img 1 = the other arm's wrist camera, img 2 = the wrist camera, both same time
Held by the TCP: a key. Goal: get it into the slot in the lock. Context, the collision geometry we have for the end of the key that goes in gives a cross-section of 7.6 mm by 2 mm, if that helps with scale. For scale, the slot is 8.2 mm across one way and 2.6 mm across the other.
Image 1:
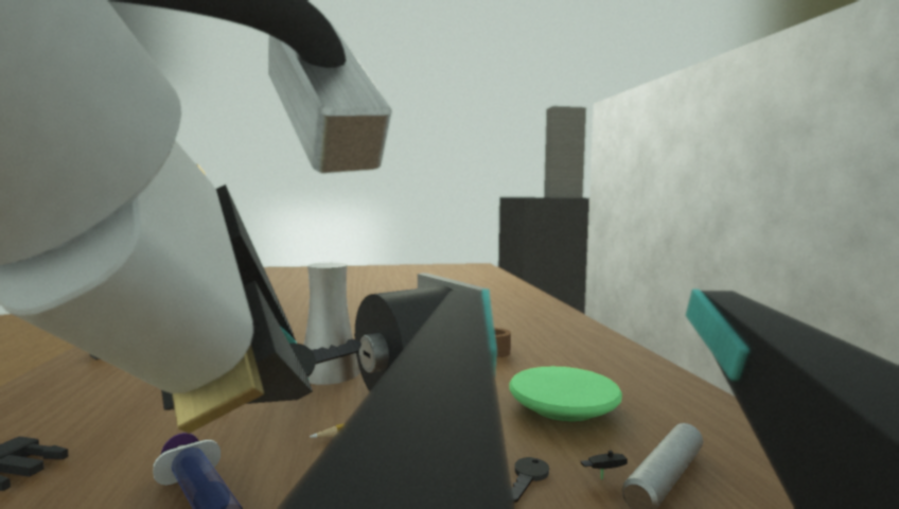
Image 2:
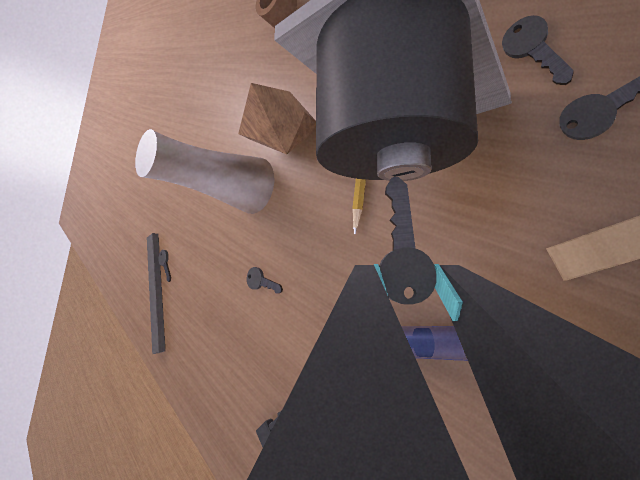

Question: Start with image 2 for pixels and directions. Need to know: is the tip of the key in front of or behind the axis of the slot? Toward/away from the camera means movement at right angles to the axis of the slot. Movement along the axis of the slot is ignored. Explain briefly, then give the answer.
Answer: Image 2: tip at (394, 178), slot at (403, 173)
Image 1: tip at (360, 343), slot at (366, 354)
Let g be the gap along the axis, d the offset away from image 2's camera, and s the offset to the right in image 2
s ≈ -3.2 mm
In image 2 it looks 1.2 mm out along the axis: 0.95 g + 0.32 d = 1.2
In image 1 it looks -5.5 mm across the axis (down is positive): 0.72 d + 0.69 s = -5.5
Solving: g = 2.8 mm, d = -4.6 mm
Final answer: In front
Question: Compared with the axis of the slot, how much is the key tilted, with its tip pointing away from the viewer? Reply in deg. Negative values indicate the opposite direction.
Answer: -2
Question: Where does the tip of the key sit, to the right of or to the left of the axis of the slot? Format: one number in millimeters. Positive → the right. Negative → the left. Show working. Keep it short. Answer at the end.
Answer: Tip at (394, 178), slot at (403, 173)
Gap along the axis ≈ 2.8 mm
Pushed straight in, it lands at (394, 170)
Its miss has a component of 9.4 px to the left
Scale that way ≈ 2.94 px/mm
Offset = 9.4 / 2.94 = 3.2 mm
Final answer: -3.2
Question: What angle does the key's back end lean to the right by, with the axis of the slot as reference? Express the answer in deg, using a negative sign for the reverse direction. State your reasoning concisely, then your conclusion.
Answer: Tip at (394, 178)
30 mm back along its center line: (405, 264)
If it were straight, that would be at (397, 265)
The difference has a component of 8.1 px to the right
At about 3.1 px/mm, that's 8.1 / 3.1 = 2.6 mm
Its back end leans asin(2.6 / 30) = 5° that way, so its tip points to the left
Final answer: 5
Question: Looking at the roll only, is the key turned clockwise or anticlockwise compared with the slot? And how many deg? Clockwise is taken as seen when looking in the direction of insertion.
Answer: Clockwise, 39°
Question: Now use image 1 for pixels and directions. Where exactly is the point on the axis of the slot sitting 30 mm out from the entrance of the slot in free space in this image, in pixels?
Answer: (307, 365)
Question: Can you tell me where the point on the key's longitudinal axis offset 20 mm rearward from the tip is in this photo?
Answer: (322, 354)
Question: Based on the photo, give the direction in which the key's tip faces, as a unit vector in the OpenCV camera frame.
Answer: [0.78, -0.13, 0.62]
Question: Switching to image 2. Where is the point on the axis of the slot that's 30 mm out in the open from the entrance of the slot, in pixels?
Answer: (406, 257)
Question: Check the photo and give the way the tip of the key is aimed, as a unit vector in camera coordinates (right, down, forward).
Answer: [-0.09, -0.99, 0.12]
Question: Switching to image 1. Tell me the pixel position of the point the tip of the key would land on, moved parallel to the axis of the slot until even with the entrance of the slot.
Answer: (365, 342)
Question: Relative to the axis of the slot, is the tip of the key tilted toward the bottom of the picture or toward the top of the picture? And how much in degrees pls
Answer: Up, 5°
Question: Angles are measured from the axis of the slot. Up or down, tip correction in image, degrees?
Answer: Down 5°
